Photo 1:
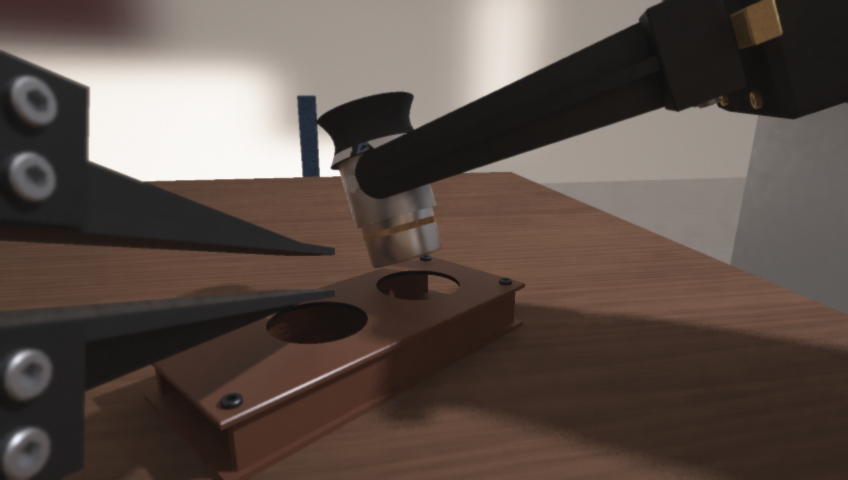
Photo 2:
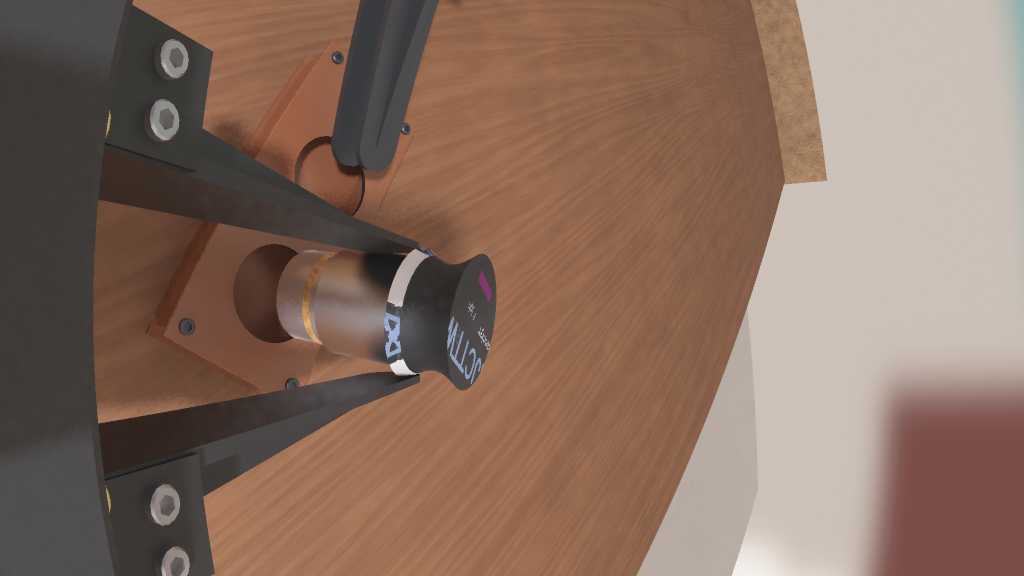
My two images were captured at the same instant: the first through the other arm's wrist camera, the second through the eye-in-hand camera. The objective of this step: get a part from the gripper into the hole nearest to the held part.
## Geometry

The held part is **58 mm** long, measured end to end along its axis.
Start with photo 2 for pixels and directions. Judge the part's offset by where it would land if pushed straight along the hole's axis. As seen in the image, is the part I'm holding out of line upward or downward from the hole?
downward
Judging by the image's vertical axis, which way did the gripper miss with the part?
Down
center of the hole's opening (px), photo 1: (418, 284)
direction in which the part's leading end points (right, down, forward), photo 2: [-0.96, -0.13, 0.26]
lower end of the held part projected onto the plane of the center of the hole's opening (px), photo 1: (408, 282)
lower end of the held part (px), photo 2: (303, 294)
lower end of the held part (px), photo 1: (408, 258)
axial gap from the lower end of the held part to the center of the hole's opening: 10.0 mm
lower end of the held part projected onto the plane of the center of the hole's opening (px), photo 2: (286, 294)
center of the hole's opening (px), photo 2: (276, 293)
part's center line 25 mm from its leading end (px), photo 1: (390, 195)
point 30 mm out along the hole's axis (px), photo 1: (418, 207)
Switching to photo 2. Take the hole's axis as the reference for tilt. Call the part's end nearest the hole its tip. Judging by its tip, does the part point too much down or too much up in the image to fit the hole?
up
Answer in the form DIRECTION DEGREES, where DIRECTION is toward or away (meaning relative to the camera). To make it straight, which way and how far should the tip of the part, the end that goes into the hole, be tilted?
away 19
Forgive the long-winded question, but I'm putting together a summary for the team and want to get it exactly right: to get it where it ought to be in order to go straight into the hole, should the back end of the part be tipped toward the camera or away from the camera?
Toward
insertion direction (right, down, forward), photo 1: [0.00, 0.96, 0.29]
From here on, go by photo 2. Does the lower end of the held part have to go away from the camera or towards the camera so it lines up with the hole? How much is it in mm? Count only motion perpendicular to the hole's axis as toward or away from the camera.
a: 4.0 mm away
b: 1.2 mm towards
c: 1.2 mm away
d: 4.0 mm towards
d
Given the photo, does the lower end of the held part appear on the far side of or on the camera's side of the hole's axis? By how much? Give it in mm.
4.0 mm to the far side
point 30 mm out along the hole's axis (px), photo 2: (330, 290)
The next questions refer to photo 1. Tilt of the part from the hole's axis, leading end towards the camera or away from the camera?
towards
